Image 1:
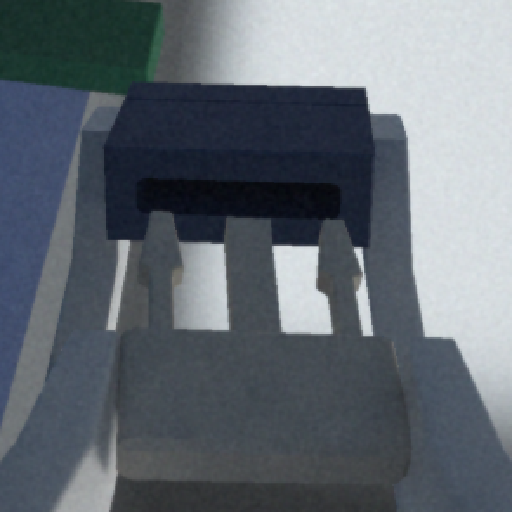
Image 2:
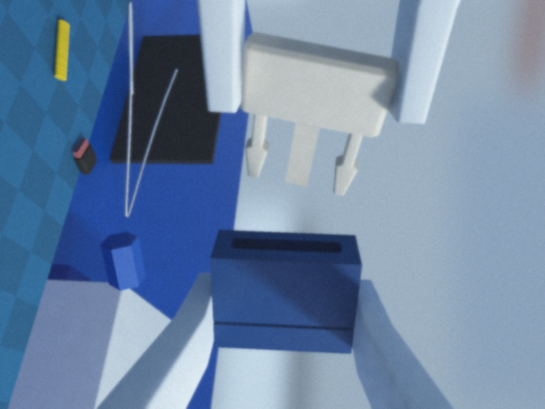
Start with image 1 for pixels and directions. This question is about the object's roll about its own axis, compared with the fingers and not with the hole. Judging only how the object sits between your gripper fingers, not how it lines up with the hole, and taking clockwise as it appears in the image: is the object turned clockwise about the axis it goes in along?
Yes
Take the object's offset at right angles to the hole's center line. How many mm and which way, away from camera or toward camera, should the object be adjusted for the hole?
4.0 mm away from the camera.
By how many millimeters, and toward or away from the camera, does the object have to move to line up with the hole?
4.0 mm away from the camera.
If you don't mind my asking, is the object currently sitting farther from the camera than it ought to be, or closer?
closer
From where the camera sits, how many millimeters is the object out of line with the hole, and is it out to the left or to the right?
1.6 mm, to the right
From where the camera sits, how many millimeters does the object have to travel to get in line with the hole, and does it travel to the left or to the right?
1.6 mm, to the left
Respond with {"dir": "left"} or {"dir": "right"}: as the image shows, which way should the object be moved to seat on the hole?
{"dir": "left"}
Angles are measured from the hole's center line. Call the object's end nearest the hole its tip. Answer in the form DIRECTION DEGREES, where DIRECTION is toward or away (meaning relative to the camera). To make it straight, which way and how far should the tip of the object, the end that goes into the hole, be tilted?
away 19.3
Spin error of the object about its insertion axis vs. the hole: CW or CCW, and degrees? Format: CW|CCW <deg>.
CW 6.2
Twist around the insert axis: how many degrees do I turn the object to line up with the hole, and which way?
6.2°, counterclockwise
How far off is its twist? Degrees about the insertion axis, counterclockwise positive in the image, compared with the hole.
-6.2
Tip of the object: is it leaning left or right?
Left.
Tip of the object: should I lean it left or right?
Right.
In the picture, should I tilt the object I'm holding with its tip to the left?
No
